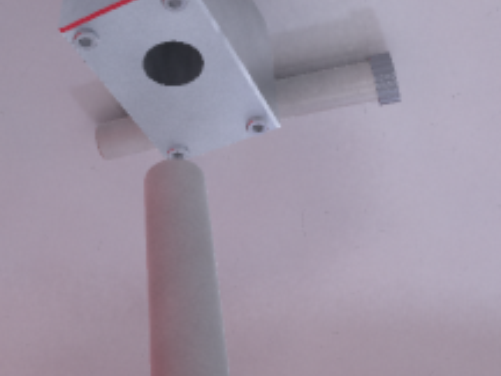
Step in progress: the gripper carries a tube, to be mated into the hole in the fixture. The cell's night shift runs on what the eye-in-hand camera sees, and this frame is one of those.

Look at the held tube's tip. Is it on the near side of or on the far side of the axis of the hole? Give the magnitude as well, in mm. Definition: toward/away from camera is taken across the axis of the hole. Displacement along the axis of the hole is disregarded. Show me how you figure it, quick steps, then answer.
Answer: Leading end at (174, 180), hole at (173, 64)
Gap along the axis ≈ 44.7 mm
Pushed straight in, it lands at (172, 60)
Its miss has a component of 3.4 px to the near side
Scale that way ≈ 2.71 px/mm
Offset = 3.4 / 2.71 = 1.3 mm
So: near side, 1.3 mm
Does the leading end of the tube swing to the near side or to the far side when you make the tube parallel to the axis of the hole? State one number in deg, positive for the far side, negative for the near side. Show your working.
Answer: If it were straight, the tube would be seen about 49° from end-on
It's seen about 37° from end-on
Its tail end leans 49 - 37 = 12° to the near side, so its leading end points to the far side
So: -12
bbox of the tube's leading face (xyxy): [146, 158, 202, 202]
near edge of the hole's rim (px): (172, 41)
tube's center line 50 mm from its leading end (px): (187, 336)
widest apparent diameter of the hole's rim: 61 px
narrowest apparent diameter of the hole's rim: 45 px
